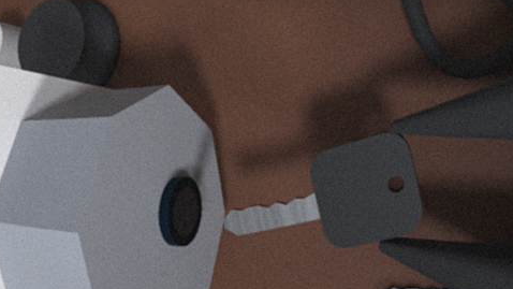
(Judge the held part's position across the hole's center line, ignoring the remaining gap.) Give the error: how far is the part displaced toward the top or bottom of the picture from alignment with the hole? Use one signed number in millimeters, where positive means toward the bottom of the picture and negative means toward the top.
+2.7 mm
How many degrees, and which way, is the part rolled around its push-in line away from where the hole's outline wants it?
12° counterclockwise.
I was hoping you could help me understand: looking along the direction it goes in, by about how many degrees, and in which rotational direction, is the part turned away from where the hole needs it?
12° counterclockwise
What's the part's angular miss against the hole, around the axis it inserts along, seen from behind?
12 degrees counterclockwise
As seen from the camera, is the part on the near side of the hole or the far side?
far
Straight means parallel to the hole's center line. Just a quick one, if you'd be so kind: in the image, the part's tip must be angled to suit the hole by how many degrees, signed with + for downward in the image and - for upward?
-12°
